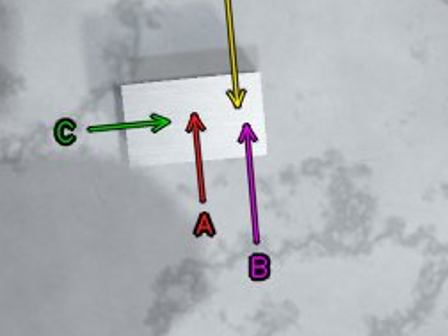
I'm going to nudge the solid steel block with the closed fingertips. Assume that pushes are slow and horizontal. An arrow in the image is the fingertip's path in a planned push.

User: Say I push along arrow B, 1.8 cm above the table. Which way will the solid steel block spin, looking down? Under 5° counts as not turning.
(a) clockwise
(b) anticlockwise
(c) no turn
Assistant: b
